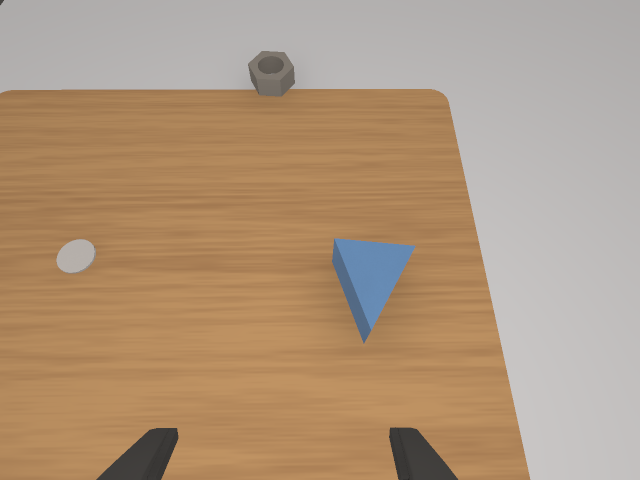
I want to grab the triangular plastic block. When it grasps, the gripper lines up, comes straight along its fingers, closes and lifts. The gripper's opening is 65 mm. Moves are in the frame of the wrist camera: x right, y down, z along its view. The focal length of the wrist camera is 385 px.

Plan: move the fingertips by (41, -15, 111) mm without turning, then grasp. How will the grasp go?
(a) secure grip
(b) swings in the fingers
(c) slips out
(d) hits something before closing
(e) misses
a

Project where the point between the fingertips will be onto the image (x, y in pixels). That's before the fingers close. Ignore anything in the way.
(370, 313)

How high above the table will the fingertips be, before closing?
6 mm

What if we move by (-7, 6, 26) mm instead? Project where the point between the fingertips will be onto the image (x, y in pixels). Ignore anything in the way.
(272, 412)

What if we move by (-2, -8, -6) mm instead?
(276, 412)

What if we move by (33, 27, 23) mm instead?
(379, 474)

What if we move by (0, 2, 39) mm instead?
(292, 389)
